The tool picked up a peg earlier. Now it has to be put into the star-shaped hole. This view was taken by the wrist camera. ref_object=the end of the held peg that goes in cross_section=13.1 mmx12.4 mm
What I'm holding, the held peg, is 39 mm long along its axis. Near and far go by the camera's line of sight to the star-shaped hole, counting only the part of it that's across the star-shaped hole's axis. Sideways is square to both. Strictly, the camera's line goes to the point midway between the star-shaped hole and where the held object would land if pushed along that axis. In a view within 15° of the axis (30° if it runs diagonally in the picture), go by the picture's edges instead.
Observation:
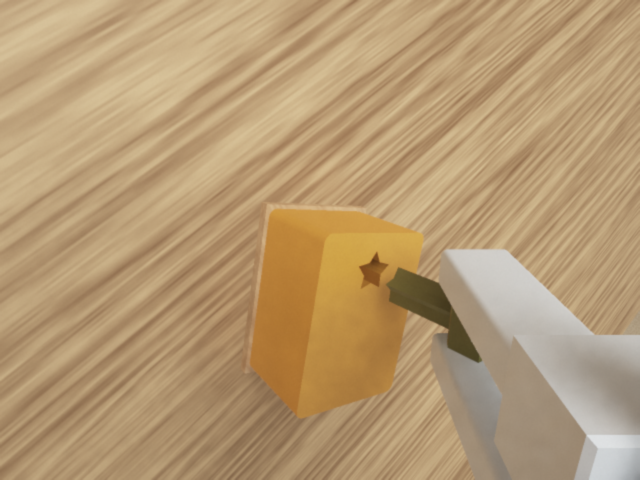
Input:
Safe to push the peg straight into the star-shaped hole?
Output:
Not yet. Tilt the peg's back end 3° down in the image and 6° toward the camera, pivoting on its tip. Roll it 12° clockwise, as seen from its back end. Shift the peg 5 mm toward the camera. Then guide it straight in.
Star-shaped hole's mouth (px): (373, 271)
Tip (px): (396, 284)
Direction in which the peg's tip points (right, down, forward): [-0.67, -0.27, 0.70]
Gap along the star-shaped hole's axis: 8 mm
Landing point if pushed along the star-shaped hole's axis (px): (381, 276)
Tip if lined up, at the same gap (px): (388, 279)
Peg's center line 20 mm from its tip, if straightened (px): (440, 305)
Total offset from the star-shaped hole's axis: 5 mm
